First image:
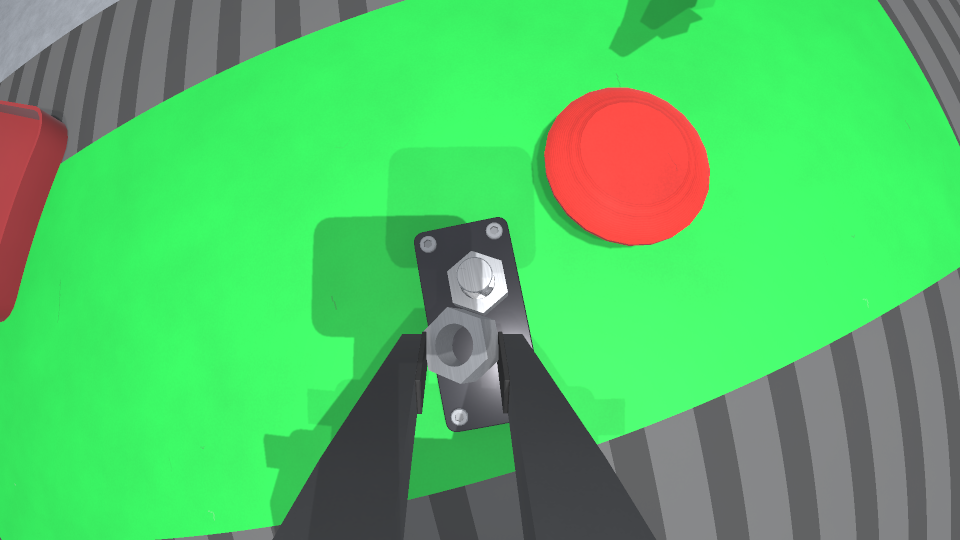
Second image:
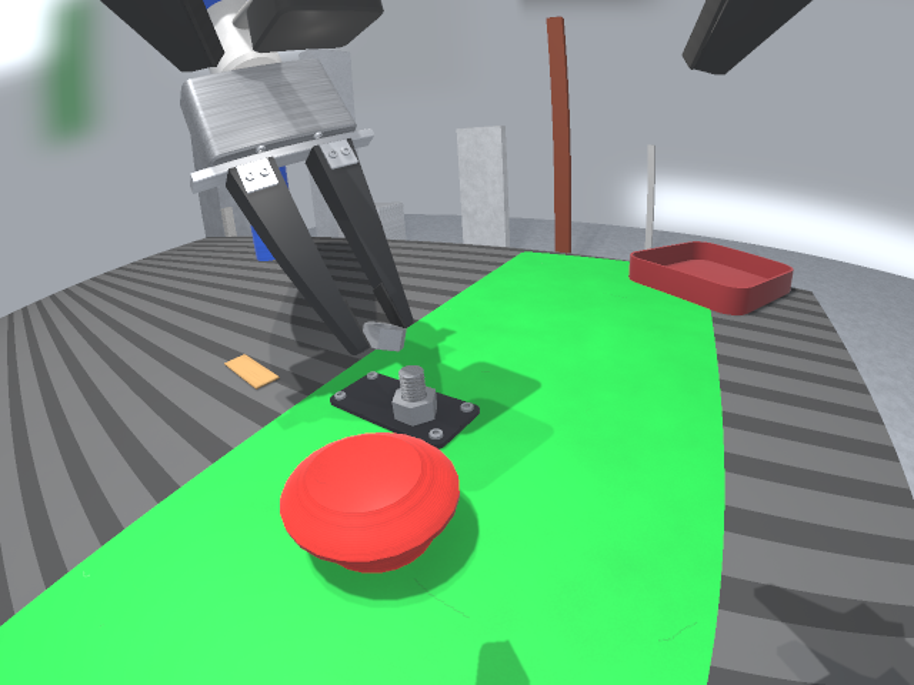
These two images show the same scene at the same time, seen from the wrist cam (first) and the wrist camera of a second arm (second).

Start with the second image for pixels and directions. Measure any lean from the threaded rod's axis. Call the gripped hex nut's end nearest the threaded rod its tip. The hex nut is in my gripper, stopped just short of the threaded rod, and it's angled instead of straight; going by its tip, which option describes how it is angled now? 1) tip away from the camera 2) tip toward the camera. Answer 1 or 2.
2

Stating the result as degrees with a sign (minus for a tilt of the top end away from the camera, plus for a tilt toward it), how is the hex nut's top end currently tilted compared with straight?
-14.6°

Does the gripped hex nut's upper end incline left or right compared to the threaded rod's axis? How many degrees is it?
16.7° right

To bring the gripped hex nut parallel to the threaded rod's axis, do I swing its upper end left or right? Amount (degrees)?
16.7° left

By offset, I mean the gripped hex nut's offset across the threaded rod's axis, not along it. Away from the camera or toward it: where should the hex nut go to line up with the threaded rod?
Toward it
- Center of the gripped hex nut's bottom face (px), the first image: (470,345)
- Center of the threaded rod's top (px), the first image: (474,274)
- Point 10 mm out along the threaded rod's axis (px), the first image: (471,268)
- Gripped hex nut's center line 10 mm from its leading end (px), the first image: (454,345)
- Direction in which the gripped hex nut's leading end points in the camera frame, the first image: [0.43, 0.13, 0.89]
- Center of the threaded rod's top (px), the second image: (410,370)
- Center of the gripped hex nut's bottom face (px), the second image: (382,346)
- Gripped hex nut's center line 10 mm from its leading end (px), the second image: (385,326)
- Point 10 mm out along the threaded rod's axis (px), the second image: (408,351)
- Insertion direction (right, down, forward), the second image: [0.06, 0.90, 0.42]
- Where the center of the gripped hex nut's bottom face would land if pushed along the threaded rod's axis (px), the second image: (383,356)
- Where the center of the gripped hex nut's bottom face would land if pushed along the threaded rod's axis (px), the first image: (471,345)

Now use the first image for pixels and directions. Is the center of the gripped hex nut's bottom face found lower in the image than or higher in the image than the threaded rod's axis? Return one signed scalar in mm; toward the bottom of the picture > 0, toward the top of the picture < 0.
22

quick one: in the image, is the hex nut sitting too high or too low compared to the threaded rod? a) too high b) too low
b

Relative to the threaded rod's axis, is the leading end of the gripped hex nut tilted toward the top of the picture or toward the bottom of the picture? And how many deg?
2.2° up
